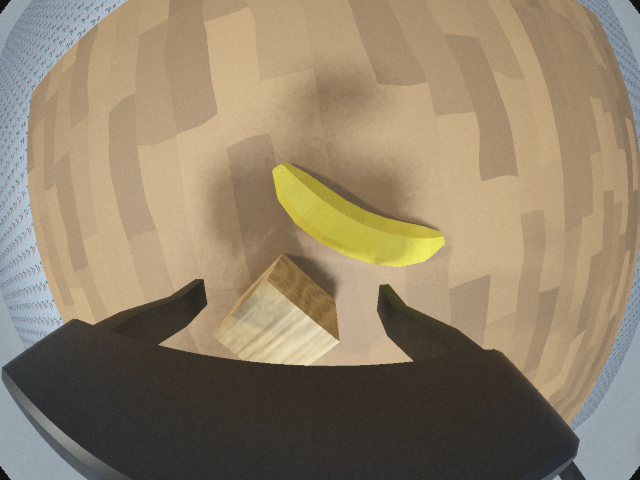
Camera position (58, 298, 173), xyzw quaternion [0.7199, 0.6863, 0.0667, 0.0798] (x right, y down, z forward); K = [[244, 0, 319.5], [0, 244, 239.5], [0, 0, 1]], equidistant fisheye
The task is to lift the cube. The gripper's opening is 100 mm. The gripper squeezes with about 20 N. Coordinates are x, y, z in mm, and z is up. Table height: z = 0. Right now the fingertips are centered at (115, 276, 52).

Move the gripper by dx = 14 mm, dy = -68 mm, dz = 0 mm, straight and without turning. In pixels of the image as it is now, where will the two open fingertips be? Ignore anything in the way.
(133, 306) and (260, 323)

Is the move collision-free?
No

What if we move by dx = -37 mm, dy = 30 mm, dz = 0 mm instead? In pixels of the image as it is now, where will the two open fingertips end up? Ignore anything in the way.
(244, 227) and (432, 230)

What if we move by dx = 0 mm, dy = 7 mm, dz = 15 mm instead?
(204, 303) and (396, 309)
